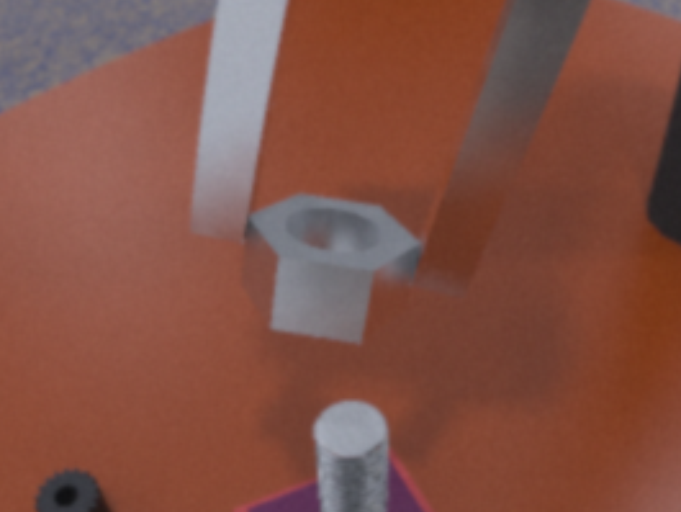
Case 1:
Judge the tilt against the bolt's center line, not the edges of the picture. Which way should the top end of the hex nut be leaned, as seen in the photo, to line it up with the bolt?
Left

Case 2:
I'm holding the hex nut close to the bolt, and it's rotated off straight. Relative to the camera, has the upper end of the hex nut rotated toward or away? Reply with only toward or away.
away

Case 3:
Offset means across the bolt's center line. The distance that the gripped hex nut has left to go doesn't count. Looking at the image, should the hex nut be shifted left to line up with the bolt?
No

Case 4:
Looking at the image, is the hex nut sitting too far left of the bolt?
Yes

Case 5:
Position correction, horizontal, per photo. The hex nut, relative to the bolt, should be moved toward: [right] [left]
Right

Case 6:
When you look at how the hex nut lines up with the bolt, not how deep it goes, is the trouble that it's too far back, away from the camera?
No

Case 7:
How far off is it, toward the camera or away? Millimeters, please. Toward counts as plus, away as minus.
+1.9 mm

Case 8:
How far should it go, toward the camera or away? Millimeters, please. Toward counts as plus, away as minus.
-1.9 mm
